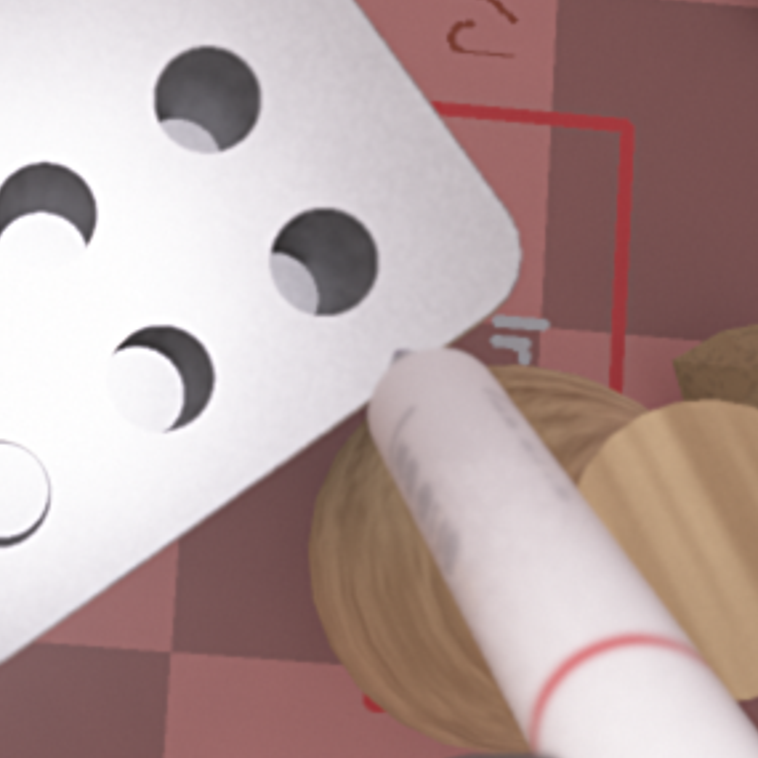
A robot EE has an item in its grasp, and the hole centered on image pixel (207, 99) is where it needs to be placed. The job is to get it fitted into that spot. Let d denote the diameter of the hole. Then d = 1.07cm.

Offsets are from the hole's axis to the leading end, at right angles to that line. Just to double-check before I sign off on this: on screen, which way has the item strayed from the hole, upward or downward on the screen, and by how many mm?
Downward, 27.0 mm

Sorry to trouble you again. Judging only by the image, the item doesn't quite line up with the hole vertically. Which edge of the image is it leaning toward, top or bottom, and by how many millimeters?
Bottom, 27.0 mm

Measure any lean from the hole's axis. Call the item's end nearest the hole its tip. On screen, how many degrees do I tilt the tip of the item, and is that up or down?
20°, down

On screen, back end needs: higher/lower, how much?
Higher, 20°

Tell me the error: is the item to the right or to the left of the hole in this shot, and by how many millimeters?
To the right, 11.6 millimeters

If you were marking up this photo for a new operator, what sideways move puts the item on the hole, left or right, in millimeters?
Left, 11.6 mm
